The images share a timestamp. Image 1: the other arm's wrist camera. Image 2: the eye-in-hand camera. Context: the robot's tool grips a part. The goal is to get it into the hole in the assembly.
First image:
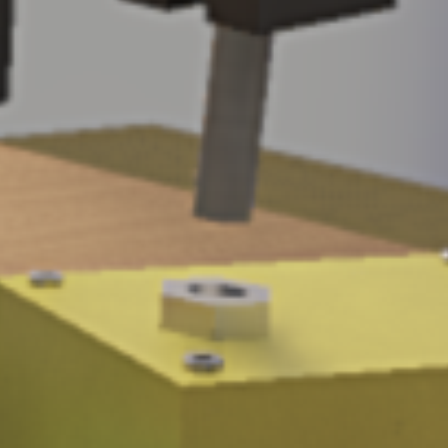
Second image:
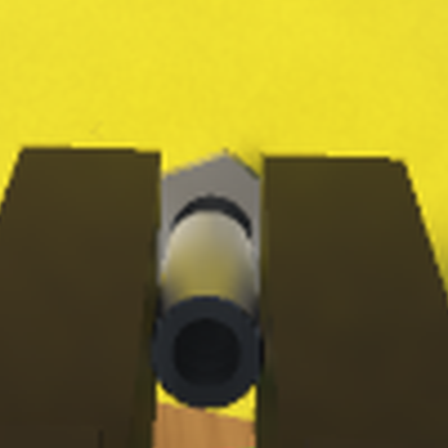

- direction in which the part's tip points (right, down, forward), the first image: [-0.11, 0.98, 0.16]
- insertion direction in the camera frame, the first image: [-0.06, 0.98, 0.16]
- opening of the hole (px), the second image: (211, 237)
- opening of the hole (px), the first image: (216, 290)
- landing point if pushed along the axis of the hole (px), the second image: (212, 237)
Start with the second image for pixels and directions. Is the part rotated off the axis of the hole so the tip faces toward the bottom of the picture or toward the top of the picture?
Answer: down
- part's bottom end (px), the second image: (209, 254)
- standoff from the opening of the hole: 0.9 cm
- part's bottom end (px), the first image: (221, 217)
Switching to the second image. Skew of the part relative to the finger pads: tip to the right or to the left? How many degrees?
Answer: 0°
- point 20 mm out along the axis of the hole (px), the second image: (204, 276)
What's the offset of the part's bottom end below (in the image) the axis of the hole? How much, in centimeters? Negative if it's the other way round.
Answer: 0.0
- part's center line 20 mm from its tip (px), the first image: (240, 57)
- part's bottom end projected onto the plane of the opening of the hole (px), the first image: (216, 290)
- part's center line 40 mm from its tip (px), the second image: (207, 330)
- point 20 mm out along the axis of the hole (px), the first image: (227, 131)
